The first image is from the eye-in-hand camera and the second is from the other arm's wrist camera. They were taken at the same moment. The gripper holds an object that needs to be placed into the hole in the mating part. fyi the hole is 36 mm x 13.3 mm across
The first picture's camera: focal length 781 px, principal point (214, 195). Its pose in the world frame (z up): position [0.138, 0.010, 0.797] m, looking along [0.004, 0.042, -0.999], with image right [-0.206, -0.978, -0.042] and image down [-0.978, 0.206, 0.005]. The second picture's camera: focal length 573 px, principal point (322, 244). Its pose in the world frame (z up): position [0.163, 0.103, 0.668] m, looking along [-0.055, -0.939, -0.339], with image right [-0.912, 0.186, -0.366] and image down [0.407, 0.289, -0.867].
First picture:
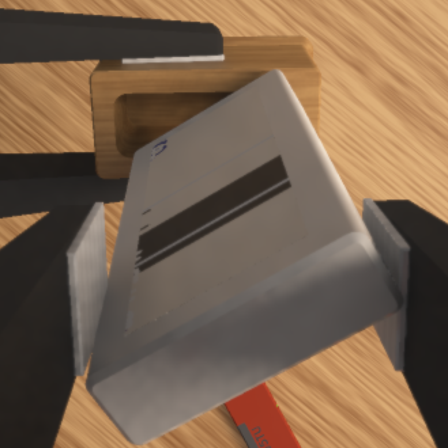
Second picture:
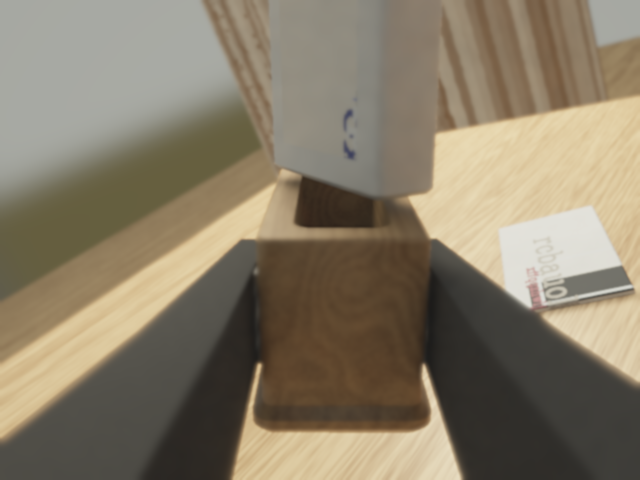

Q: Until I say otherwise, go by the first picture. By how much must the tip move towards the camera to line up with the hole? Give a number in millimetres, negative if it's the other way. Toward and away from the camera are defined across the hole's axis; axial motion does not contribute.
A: 0.8
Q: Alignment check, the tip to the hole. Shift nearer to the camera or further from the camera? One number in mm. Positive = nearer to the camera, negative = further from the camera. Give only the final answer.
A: 0.8
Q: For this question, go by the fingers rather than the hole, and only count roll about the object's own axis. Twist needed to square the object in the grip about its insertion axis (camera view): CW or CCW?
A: CW
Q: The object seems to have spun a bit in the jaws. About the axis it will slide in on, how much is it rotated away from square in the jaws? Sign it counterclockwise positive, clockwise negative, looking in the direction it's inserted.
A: 30°
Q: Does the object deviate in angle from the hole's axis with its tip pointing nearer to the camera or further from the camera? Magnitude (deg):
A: 0°
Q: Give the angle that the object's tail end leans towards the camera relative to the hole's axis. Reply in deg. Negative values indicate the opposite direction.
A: 0
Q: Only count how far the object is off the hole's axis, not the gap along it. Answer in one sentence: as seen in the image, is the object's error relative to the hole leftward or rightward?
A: Its error is rightward.
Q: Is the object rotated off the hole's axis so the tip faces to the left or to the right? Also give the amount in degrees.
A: 1° left
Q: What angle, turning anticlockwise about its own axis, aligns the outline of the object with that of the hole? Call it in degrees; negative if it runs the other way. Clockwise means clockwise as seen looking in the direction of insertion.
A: -30
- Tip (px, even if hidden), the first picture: (217, 132)
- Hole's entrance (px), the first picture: (206, 125)
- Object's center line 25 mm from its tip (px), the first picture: (222, 175)
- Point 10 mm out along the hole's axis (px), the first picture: (205, 140)
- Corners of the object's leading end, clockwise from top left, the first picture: (136, 154), (276, 71), (298, 109), (161, 189)
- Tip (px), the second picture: (344, 179)
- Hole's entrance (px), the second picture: (339, 194)
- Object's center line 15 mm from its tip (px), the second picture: (344, 82)
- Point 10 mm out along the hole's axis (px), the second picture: (339, 131)
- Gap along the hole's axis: 2.1 mm
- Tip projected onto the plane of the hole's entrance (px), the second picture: (344, 191)
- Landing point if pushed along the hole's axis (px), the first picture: (217, 129)
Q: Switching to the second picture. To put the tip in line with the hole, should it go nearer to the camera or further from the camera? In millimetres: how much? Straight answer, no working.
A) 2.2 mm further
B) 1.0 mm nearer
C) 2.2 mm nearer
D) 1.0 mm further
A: C
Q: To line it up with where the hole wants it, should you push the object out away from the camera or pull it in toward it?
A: Pull in
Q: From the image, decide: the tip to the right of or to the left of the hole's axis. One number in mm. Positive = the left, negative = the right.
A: -0.8
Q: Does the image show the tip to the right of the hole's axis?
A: Yes
